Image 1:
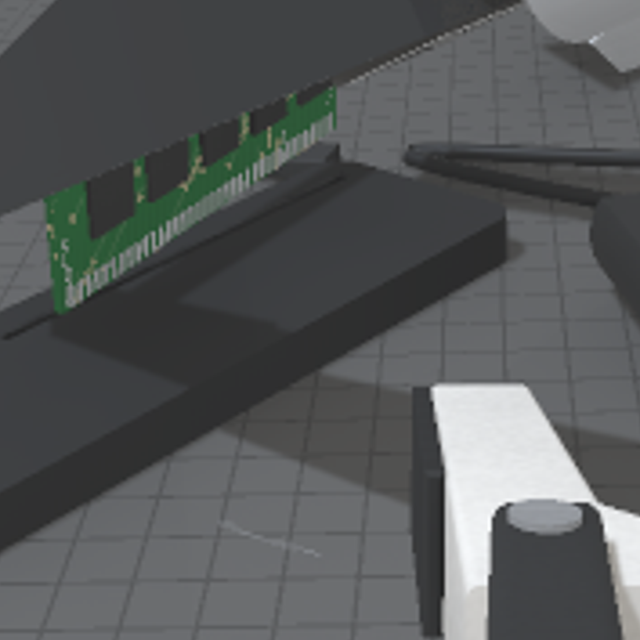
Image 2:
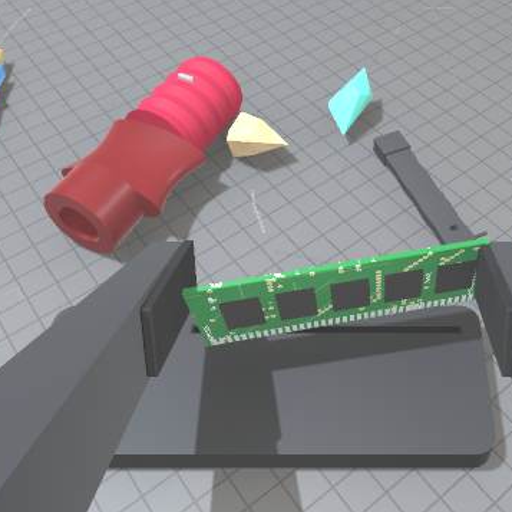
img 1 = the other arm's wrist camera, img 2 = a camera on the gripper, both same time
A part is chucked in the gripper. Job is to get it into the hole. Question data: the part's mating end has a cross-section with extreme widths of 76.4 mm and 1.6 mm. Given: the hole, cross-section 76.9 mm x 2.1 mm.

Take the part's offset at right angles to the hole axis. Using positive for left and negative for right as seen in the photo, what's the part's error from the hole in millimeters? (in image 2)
-5 mm
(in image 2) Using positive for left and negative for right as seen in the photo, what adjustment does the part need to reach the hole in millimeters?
+5 mm
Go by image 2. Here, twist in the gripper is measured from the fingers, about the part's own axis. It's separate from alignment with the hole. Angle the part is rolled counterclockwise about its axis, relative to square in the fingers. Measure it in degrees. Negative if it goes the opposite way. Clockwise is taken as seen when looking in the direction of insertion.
10
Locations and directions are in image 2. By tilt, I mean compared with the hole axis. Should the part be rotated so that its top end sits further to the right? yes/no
yes
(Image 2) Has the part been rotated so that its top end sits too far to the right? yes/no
no
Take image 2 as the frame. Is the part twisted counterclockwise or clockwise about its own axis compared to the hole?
counterclockwise
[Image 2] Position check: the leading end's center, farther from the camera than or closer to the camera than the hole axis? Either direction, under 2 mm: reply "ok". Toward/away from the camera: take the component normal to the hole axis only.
ok
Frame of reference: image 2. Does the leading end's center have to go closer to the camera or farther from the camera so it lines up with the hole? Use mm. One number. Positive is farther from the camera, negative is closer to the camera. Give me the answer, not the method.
1
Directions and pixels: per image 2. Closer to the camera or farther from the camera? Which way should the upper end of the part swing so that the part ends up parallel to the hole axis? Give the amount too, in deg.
farther, 7°
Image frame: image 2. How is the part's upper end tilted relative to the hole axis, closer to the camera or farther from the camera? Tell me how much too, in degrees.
closer, 7°
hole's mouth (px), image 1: (188, 248)
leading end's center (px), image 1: (209, 211)
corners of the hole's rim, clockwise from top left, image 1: (5, 331), (335, 175), (344, 178), (13, 335)
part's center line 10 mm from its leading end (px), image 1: (207, 159)
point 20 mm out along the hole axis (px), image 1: (174, 138)
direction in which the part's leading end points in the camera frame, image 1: [-0.01, 0.86, 0.51]
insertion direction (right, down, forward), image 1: [0.08, 0.91, 0.42]
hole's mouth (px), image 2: (326, 328)
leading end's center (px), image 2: (344, 320)
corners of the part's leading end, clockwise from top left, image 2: (213, 340), (469, 295), (470, 300), (213, 345)
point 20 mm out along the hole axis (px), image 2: (323, 288)
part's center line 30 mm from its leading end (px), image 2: (339, 267)
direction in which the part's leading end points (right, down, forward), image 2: [0.02, 0.59, 0.80]
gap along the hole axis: 5 mm
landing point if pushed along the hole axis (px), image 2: (344, 329)
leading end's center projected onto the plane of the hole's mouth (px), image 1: (212, 238)
